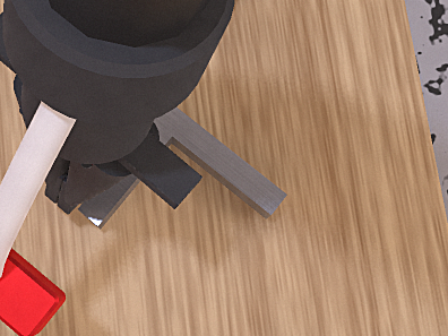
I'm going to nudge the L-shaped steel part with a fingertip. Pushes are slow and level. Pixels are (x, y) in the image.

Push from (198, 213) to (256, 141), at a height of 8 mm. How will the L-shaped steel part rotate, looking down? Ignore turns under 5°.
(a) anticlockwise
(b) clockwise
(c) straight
a

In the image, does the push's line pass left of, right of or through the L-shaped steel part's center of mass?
Right of it

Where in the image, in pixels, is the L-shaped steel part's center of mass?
(178, 166)

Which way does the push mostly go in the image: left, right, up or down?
up
